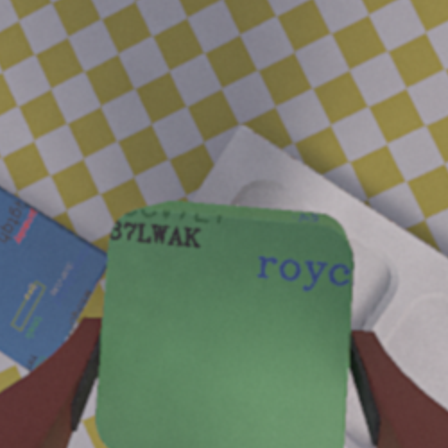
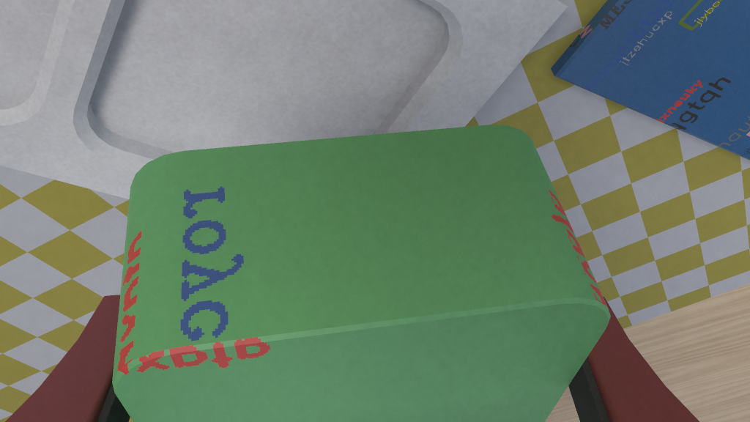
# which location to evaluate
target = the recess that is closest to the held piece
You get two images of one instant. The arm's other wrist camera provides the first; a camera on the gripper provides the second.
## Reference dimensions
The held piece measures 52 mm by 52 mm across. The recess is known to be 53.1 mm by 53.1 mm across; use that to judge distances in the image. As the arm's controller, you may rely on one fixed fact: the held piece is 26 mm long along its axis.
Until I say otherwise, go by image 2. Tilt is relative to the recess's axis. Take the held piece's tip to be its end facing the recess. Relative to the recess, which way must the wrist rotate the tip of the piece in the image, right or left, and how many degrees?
Right, 1.8 degrees

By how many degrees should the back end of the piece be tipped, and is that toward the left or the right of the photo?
1.8°, toward the left.

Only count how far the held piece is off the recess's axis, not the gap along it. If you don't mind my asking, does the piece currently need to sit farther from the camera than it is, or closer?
closer

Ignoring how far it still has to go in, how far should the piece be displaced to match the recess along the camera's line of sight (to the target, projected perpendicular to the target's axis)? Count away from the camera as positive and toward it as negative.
-5.4 mm

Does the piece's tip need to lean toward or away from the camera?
It needs to lean away from the camera.

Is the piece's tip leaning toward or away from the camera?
It's leaning toward the camera.
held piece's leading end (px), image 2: [341, 259]

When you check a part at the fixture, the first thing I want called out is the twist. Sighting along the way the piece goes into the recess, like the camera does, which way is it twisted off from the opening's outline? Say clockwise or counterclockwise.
counterclockwise

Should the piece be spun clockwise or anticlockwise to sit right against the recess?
clockwise
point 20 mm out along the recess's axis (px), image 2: [270, 165]
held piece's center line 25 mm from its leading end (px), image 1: [221, 341]
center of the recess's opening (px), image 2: [267, 89]
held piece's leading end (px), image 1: [238, 310]
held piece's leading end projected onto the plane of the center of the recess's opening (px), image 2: [321, 108]

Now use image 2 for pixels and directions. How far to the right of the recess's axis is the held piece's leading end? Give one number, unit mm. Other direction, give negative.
9.7
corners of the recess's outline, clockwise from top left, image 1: [256, 175], [402, 271], [307, 413], [166, 314]
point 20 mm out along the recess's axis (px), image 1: [278, 314]
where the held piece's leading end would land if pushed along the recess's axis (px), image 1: [251, 274]
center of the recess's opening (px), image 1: [281, 293]
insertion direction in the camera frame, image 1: [0.12, 0.01, 0.99]
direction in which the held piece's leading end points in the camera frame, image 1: [0.15, 0.06, 0.99]
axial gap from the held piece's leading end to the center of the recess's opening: 35.9 mm
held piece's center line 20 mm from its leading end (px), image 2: [361, 383]

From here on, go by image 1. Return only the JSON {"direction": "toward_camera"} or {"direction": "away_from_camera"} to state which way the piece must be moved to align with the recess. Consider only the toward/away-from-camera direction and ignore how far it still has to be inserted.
{"direction": "away_from_camera"}

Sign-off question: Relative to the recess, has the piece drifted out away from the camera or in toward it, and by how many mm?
In toward the camera, 3.6 mm

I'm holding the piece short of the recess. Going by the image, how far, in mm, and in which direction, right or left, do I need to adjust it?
10.5 mm, right

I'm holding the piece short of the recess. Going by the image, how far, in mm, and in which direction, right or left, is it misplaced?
10.5 mm, left
